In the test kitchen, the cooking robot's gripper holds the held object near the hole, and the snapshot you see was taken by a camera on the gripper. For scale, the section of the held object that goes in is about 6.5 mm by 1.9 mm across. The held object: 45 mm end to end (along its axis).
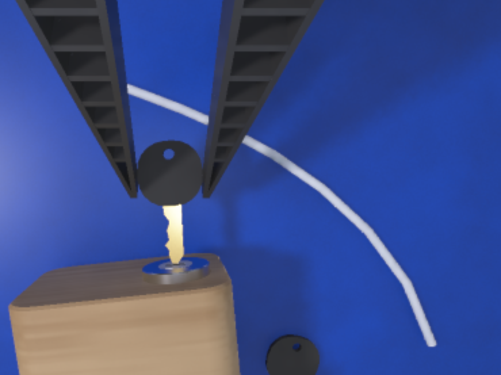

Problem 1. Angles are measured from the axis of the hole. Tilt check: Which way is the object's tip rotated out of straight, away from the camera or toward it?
The tip is rotated 5° toward the camera.
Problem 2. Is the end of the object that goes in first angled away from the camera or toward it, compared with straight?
toward
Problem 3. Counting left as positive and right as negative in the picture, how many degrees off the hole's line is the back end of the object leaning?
-3°
